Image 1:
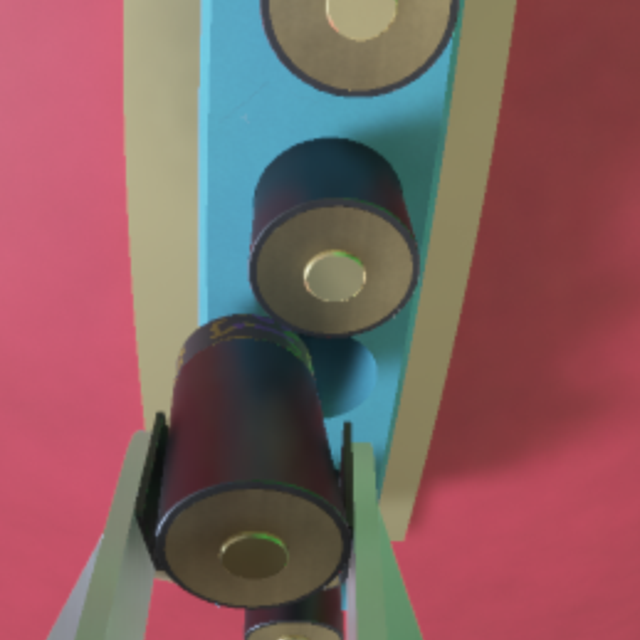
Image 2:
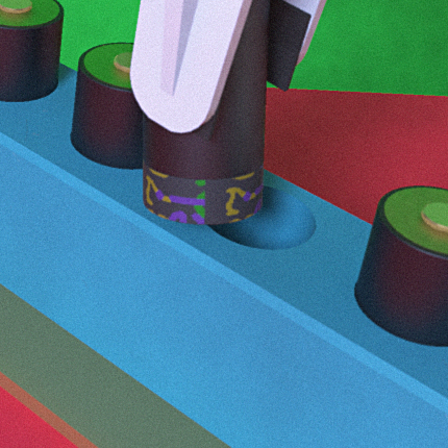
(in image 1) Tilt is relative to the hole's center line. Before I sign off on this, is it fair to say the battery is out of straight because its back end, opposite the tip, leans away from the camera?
No
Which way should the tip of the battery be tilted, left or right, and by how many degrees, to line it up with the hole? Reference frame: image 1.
Right, 4 degrees
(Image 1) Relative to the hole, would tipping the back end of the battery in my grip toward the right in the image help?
No
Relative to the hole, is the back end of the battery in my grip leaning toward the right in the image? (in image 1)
Yes
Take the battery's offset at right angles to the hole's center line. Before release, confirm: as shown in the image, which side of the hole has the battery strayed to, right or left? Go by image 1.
Left
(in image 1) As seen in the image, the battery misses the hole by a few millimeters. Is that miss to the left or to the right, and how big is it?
To the left, 14 mm
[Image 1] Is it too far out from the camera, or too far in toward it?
Too far in toward the camera, 7 mm.
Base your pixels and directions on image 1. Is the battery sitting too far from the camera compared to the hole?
No
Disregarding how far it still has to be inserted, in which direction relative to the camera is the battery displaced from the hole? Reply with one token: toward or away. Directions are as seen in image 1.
toward
